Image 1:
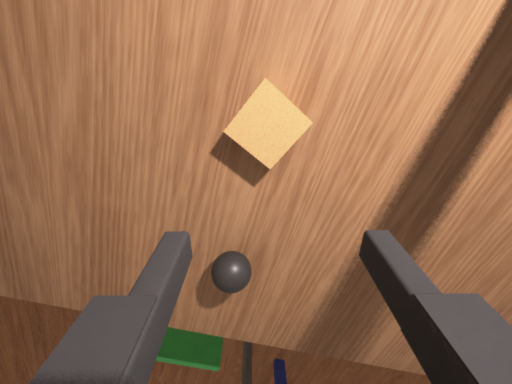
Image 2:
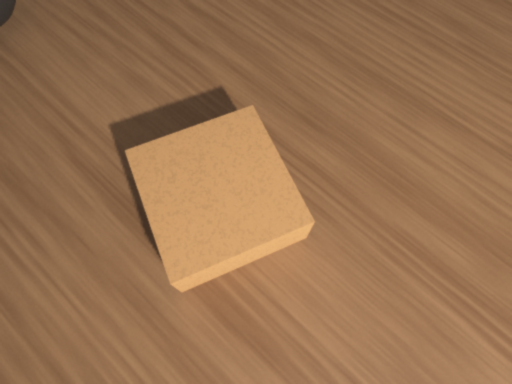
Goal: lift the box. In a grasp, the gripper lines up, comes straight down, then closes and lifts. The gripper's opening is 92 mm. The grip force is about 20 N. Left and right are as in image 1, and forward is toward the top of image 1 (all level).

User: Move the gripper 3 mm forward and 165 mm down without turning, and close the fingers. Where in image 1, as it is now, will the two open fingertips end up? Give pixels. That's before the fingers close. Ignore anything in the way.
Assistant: (225, 153) and (305, 152)

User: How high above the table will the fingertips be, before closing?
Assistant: 16 mm

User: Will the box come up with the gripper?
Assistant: No.
